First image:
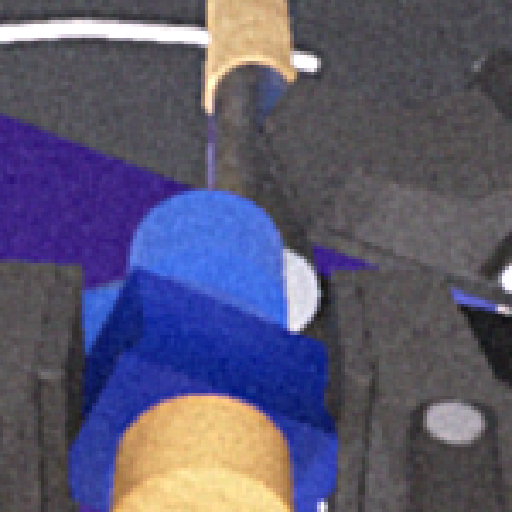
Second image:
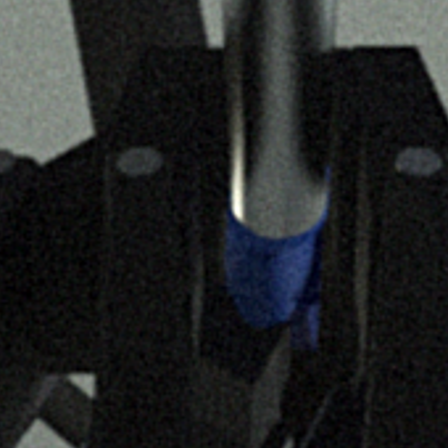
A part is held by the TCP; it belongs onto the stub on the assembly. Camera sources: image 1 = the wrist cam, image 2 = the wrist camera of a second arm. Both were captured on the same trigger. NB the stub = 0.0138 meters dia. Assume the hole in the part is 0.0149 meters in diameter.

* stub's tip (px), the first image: x=262, y=294
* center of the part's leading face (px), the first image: x=207, y=256
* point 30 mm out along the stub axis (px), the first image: x=270, y=450
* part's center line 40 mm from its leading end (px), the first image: x=203, y=474
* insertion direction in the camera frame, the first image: [-0.01, -0.42, 0.91]
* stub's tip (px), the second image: x=279, y=195
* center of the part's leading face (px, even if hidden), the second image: x=270, y=148
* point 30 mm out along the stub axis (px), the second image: x=279, y=298
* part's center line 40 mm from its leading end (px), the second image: x=271, y=282
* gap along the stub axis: 0.6 mm
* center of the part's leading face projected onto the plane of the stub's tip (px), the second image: x=270, y=146
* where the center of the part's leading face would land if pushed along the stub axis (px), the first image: x=207, y=254
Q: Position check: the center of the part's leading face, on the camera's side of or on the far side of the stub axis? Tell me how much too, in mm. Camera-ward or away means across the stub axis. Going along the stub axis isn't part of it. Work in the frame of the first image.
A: camera's side, 5.8 mm
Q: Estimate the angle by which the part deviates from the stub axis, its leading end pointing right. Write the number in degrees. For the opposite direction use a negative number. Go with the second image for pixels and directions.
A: 0
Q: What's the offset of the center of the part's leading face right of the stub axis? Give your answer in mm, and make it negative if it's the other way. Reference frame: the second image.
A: -1.3
